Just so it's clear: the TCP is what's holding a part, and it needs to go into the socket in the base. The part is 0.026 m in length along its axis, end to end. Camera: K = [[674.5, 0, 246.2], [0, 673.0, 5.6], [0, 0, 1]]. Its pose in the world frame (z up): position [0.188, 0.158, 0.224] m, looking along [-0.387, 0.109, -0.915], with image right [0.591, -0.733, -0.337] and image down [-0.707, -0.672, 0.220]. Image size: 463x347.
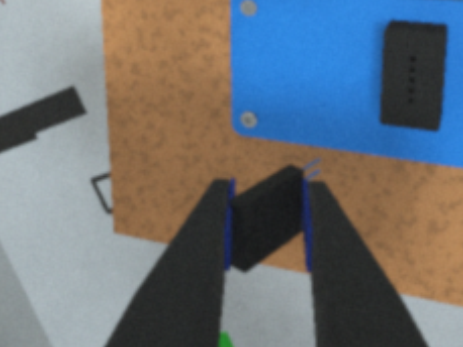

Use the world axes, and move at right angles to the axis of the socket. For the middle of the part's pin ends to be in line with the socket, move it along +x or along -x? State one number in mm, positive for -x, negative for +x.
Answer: -20.8
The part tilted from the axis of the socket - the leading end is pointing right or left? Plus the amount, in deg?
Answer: 20° right
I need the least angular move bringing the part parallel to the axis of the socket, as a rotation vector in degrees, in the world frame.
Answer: [16, 15, 0]
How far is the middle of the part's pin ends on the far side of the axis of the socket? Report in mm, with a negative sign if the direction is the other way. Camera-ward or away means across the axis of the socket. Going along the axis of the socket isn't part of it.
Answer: +18.9
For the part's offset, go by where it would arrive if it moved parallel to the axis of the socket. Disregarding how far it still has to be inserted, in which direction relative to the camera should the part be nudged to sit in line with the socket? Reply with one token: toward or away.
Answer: toward
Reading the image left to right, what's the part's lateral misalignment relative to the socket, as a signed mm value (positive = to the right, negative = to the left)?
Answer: -9.1 mm
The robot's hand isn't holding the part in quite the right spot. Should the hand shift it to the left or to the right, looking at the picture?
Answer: It should shift it to the right.
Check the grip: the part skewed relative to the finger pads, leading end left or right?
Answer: Right
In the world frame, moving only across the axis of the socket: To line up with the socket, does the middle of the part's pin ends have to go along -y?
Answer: Yes
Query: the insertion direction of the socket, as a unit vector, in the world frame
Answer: [0.00, 0.00, -1.00]
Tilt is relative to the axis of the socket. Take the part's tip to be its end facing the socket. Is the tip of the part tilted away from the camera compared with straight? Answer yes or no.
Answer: no
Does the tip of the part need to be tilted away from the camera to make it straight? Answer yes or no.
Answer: yes
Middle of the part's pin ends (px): (319, 182)
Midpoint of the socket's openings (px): (411, 80)
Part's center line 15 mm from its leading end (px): (273, 212)
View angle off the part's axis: 44°
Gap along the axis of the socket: 28.1 mm
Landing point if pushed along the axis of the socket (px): (346, 130)
